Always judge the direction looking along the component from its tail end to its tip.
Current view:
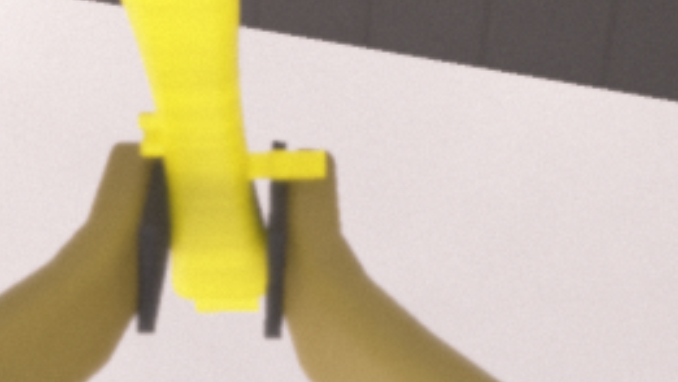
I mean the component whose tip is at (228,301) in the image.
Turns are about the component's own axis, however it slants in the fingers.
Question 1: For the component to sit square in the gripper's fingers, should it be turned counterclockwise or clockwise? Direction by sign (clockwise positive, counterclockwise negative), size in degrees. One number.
0
